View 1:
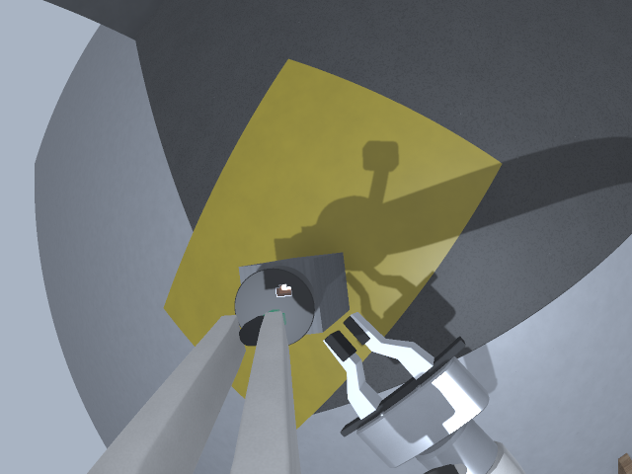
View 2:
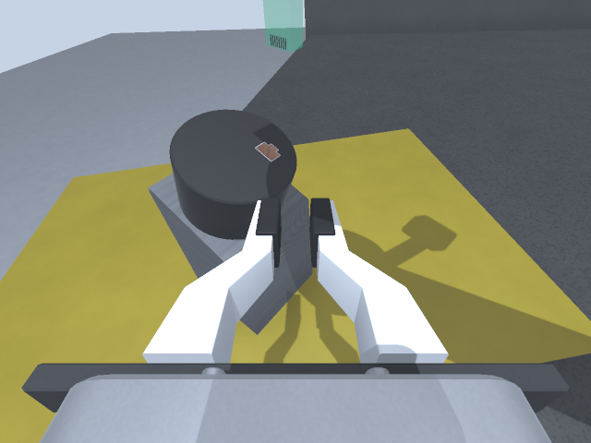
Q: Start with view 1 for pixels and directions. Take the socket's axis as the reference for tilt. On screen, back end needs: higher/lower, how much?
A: Higher, 4°
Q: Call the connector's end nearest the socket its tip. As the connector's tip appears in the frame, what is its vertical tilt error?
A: Tip tilted up
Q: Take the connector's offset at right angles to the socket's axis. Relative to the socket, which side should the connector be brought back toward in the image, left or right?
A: Left
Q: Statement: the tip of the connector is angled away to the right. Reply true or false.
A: true
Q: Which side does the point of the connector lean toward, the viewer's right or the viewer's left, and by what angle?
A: The viewer's right, 17°
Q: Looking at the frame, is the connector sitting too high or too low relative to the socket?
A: Too low
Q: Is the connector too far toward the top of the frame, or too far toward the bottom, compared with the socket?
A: Too far toward the bottom
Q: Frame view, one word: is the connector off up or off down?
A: down
